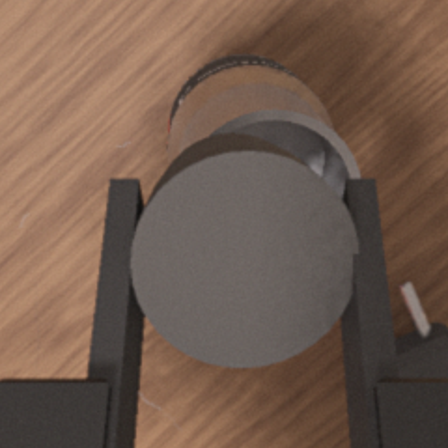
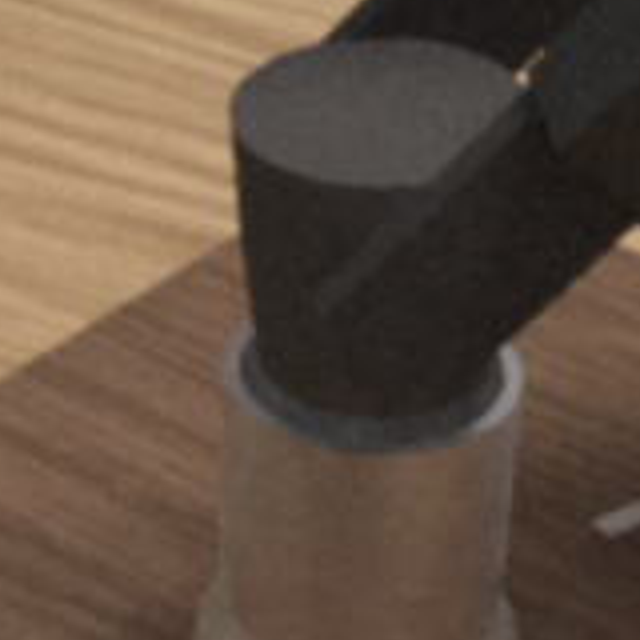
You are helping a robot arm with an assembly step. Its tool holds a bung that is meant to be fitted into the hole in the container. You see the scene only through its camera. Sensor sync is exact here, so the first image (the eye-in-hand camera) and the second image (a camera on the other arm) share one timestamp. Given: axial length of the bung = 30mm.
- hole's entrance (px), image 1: (272, 200)
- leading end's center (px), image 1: (231, 206)
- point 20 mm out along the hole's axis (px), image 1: (286, 236)
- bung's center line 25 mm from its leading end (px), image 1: (243, 252)
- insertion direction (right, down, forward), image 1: [-0.08, -0.27, 0.96]
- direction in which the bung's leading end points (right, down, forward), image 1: [-0.08, -0.24, 0.97]
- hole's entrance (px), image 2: (372, 368)
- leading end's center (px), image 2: (376, 350)
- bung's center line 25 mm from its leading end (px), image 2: (380, 148)
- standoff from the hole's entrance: 8 mm
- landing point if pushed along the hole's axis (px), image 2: (373, 409)
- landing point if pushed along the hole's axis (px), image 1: (228, 194)
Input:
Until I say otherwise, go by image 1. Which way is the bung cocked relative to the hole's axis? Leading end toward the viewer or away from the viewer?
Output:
away
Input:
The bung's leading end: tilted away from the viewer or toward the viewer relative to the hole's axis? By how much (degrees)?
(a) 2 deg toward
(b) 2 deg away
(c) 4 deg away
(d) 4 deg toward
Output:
b
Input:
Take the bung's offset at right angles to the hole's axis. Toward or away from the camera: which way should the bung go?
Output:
Away from the camera
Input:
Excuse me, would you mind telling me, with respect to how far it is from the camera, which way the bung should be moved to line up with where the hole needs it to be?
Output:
Farther from the camera
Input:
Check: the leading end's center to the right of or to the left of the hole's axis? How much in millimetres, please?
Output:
left, 7 mm
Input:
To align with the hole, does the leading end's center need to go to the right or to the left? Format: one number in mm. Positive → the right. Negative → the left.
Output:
+7
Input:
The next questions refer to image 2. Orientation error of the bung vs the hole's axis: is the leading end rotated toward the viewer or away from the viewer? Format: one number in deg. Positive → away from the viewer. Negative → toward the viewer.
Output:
0
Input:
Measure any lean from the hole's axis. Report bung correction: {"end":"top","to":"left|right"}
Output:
{"end":"top","to":"right"}
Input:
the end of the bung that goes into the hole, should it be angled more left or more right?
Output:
left
